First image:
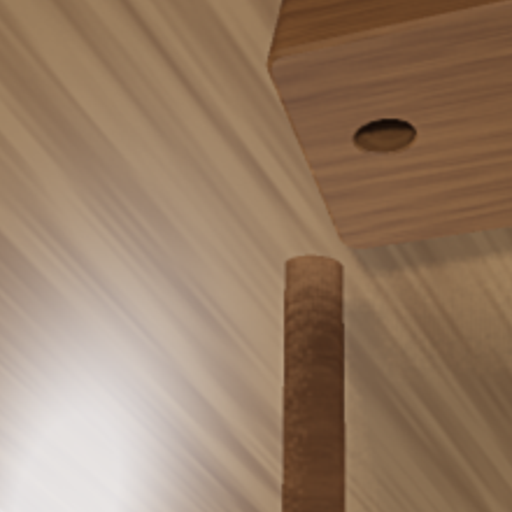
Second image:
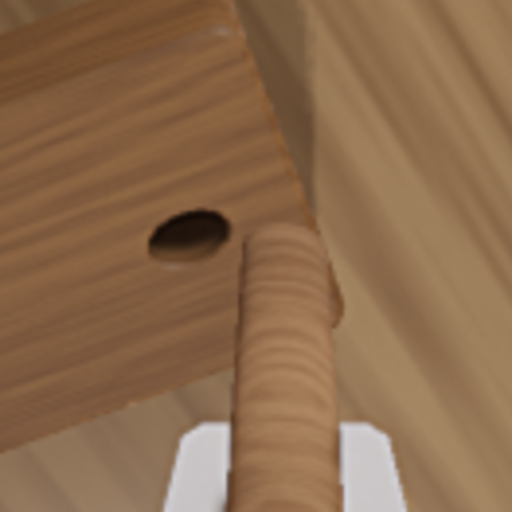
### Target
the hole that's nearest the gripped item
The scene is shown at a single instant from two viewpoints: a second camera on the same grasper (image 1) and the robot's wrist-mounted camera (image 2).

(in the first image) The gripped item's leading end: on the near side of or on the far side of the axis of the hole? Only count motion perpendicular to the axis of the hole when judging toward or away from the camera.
Far side
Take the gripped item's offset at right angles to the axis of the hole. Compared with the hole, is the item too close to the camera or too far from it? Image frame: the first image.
Too far
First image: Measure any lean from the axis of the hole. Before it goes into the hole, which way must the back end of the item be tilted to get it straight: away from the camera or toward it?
The back end must be tilted 8° toward the camera.
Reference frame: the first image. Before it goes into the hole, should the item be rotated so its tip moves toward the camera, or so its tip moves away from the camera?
It should be rotated so its tip moves away from the camera.
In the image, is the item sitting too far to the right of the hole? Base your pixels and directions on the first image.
No
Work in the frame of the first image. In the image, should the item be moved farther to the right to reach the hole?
Yes
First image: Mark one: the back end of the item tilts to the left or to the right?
right
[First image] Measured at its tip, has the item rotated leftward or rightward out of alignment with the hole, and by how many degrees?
Leftward, 8°
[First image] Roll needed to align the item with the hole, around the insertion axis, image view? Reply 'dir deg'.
ccw 27
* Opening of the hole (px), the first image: (385, 137)
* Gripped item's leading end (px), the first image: (314, 266)
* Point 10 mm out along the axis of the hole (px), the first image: (378, 184)
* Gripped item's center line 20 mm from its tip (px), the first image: (314, 387)
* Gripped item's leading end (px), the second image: (285, 248)
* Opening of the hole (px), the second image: (188, 238)
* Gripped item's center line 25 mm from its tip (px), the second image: (285, 333)
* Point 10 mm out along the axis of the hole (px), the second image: (197, 280)
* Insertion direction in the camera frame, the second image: [-0.13, -0.44, 0.89]
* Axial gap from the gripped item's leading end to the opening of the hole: 20 mm
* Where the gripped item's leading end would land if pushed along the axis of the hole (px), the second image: (260, 169)
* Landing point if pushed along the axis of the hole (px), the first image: (331, 173)
